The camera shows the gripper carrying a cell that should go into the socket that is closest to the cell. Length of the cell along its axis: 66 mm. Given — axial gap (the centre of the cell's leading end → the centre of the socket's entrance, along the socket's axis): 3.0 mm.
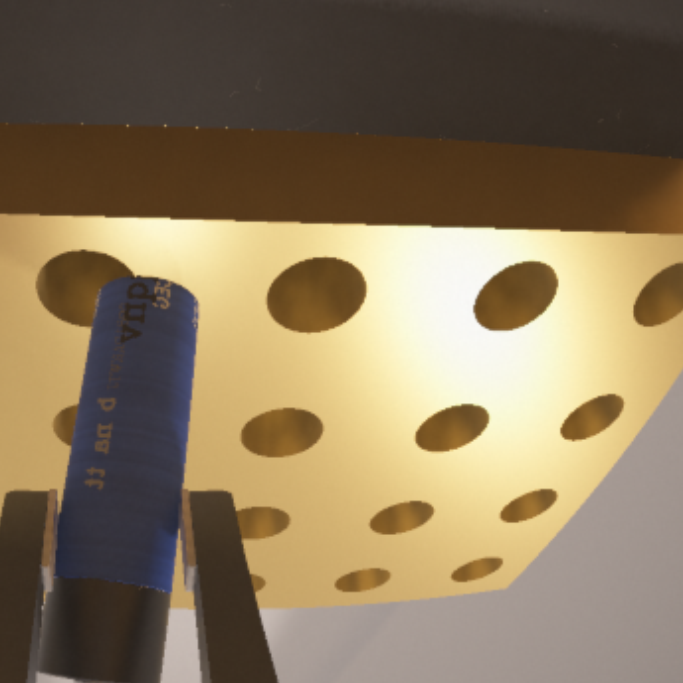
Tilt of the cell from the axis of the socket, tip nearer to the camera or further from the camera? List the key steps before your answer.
If it were straight, the cell would be seen about 43° from end-on
It's seen about 59° from end-on
Its back end leans 59 - 43 = 16° further from the camera, so its tip points nearer to the camera
So: nearer
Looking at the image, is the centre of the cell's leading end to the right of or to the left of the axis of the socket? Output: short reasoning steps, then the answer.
Tip at (148,302), socket at (87,290)
Gap along the axis ≈ 3.0 mm
Pushed straight in, it lands at (148,291)
Its miss has a component of 61.0 px to the right
Scale that way ≈ 5.5 px/mm
Offset = 61.0 / 5.5 = 11.1 mm
So: right
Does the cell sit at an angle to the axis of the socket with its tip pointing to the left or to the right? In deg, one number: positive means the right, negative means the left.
3
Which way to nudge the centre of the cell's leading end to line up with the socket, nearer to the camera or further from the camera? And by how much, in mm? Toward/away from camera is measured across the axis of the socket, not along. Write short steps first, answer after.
Tip at (148,302), socket at (87,290)
Gap along the axis ≈ 3.0 mm
Pushed straight in, it lands at (148,291)
Its miss has a component of 5.2 px nearer to the camera
Scale that way ≈ 4.07 px/mm
Offset = 5.2 / 4.07 = 1.3 mm
So: further, 1.3 mm
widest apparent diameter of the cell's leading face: 102 px
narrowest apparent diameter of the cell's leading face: 52 px
